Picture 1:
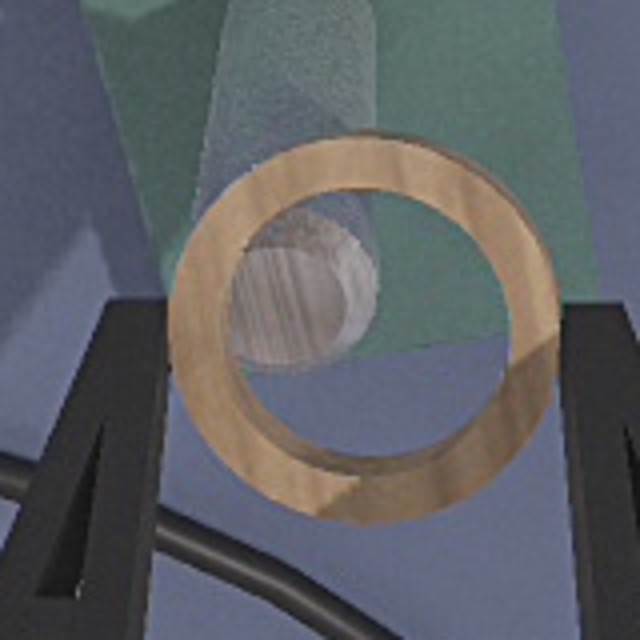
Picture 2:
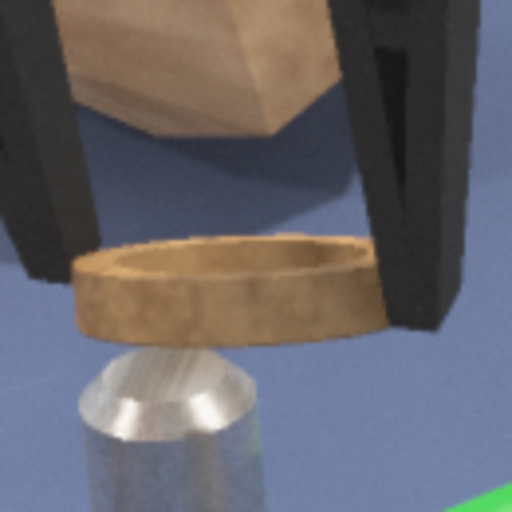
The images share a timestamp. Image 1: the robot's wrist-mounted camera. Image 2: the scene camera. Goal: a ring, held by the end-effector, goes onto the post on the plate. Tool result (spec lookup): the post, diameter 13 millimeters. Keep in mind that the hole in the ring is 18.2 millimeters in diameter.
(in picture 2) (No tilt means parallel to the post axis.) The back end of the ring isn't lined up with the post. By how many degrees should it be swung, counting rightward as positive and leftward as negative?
-3°

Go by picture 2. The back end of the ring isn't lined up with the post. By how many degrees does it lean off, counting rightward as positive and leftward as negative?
+3°

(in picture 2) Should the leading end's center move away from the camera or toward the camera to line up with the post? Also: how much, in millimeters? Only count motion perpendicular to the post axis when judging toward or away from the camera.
1 mm away

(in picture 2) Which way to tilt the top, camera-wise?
Toward the camera.

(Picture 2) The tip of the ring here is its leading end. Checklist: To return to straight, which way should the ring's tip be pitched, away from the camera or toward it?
The tip should be pitched 19° away from the camera.

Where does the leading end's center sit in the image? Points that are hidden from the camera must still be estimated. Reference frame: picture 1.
(369, 318)

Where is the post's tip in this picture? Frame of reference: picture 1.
(278, 307)

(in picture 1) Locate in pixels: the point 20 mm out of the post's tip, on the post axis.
(264, 484)

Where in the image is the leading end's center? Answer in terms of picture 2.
(245, 323)

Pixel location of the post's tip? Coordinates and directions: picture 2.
(165, 373)

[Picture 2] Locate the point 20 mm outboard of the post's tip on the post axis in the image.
(139, 118)

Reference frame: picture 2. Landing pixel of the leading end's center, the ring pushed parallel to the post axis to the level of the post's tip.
(249, 373)

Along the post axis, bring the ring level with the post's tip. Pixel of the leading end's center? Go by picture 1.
(369, 286)

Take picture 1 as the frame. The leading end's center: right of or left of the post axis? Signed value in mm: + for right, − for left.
6

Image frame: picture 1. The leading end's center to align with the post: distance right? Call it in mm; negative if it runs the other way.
-6

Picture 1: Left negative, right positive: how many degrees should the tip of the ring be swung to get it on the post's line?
-7°

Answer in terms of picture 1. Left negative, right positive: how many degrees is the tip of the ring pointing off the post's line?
7°
